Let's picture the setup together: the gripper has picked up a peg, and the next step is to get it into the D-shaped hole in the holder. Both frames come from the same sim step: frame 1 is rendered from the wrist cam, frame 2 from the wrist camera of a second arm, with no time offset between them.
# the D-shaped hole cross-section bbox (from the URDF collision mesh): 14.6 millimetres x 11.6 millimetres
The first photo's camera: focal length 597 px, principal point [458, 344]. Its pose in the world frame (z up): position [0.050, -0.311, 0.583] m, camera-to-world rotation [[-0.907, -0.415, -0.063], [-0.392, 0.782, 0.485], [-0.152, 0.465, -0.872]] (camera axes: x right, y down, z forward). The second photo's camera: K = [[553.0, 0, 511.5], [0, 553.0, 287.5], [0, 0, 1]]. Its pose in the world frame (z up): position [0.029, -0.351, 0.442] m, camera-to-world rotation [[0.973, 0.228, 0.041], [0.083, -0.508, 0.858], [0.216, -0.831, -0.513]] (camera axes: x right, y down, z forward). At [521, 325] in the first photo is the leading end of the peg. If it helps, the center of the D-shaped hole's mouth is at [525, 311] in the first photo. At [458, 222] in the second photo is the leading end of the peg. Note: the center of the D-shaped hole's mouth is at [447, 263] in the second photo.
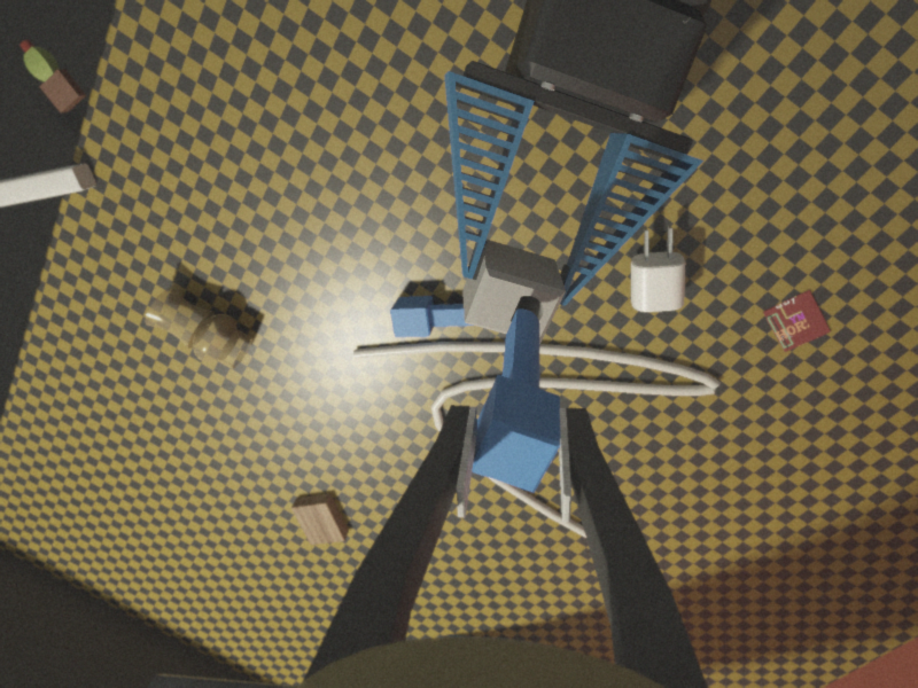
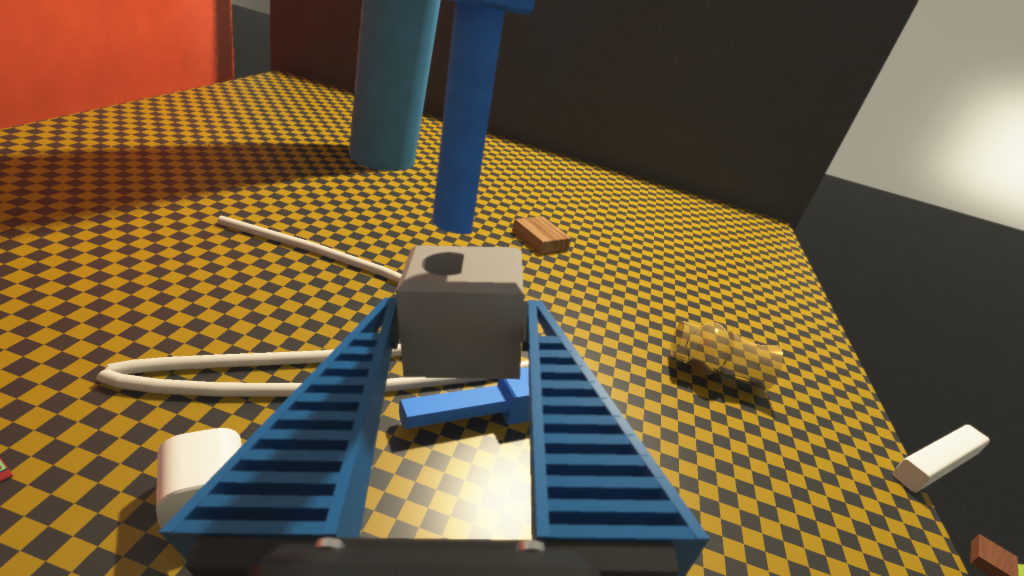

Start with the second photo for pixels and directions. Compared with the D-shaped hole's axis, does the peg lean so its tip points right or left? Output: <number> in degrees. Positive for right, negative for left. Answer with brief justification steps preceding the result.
Tip at [458, 222]
50 mm back along its center line: [485, 21]
If it were straight, that would be at [452, 17]
The difference has a component of 31.8 px right
At about 4.44 px/mm, that's 31.8 / 4.44 = 7.2 mm
Its rear end leans asin(7.2 / 50) = 8° that way, so its tip points left
Answer: -8

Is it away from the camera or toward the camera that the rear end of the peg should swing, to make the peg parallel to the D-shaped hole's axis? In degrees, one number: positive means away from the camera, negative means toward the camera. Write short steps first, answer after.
If it were straight, the peg would be seen about 67° from end-on
It's seen about 66° from end-on
Its rear end leans 67 - 66 = 1° toward the camera, so its tip points away from the camera
Answer: 1

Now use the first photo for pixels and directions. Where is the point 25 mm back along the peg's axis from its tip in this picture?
[519, 359]

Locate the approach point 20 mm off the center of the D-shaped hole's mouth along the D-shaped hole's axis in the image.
[531, 338]

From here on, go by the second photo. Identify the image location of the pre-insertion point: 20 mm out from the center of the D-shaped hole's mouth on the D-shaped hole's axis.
[445, 195]

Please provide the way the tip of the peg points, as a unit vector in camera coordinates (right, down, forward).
[-0.17, 0.85, 0.50]

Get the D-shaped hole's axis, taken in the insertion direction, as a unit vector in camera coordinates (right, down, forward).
[-0.02, 0.87, 0.49]

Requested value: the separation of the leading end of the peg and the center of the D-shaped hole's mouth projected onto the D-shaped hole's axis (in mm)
12.5

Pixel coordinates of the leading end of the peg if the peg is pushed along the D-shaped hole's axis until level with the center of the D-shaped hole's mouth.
[459, 264]

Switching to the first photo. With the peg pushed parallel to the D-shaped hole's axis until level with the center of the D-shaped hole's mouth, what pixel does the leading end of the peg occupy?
[518, 308]

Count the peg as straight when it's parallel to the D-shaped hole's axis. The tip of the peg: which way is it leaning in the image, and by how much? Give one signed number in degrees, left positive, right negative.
-7°
